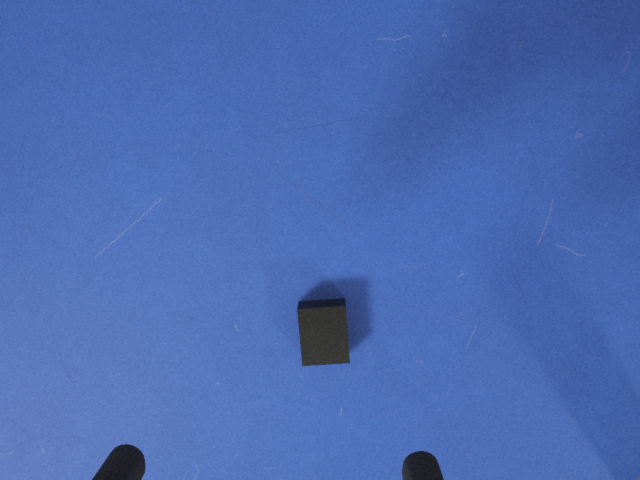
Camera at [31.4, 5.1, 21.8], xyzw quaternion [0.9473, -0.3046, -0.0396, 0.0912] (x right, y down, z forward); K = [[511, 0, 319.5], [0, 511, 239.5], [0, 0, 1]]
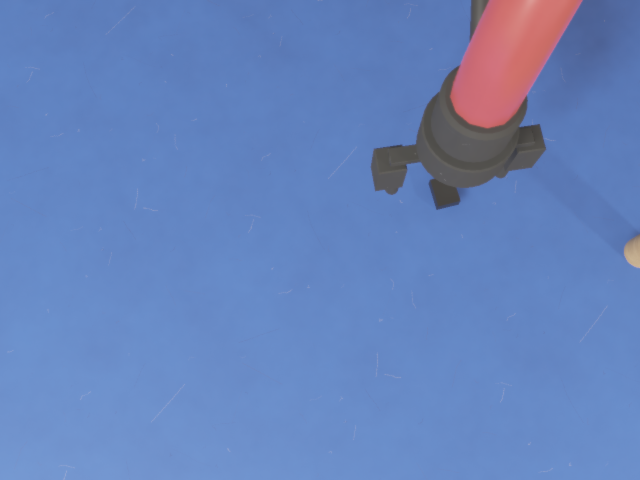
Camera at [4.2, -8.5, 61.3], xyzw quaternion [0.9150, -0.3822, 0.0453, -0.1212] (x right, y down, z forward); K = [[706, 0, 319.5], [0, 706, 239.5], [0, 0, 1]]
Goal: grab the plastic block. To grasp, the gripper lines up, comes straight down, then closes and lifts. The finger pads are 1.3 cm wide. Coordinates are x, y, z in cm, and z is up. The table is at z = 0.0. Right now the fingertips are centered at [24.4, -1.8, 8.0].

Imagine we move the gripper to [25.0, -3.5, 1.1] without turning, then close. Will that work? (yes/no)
no

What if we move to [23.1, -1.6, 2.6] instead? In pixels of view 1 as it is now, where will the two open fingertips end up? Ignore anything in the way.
[165, 394] and [353, 398]

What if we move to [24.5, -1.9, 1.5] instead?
[202, 368] and [382, 371]

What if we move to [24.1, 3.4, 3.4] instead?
[95, 290] and [299, 293]
